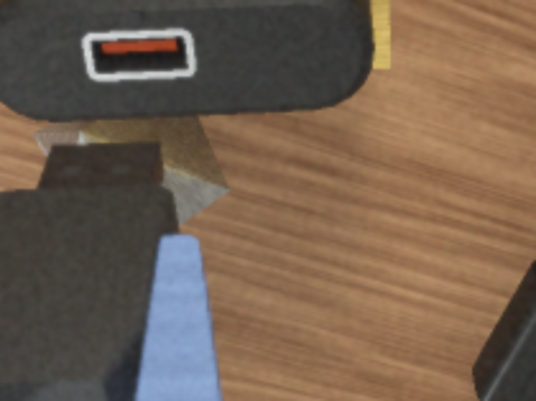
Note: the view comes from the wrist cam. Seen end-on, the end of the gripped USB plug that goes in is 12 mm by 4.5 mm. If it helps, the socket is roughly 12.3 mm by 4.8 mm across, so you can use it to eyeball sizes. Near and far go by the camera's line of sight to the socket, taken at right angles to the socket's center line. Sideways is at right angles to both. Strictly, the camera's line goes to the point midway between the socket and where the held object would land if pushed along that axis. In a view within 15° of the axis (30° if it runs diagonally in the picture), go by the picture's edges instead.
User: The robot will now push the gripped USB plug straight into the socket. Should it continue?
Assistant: Not yet. Tilt the gripped USB plug's back end 5° nearer to the camera, pivoting on its tip. Then slide it straight in.

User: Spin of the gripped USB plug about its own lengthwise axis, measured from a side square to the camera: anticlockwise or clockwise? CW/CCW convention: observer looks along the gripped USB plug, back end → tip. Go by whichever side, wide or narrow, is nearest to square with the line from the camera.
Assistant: Anticlockwise
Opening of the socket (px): [139, 55]
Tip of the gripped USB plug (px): [108, 159]
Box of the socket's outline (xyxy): [89, 35, 189, 74]
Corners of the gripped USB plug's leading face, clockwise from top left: [51, 143], [159, 140], [165, 174], [58, 177]
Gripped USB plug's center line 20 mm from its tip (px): [76, 268]
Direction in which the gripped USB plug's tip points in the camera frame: [-0.02, -0.61, 0.79]
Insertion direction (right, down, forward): [-0.05, -0.55, 0.83]
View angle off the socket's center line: 25°
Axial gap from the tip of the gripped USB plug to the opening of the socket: 28.4 mm
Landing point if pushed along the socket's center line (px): [139, 55]
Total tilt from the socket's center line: 5°
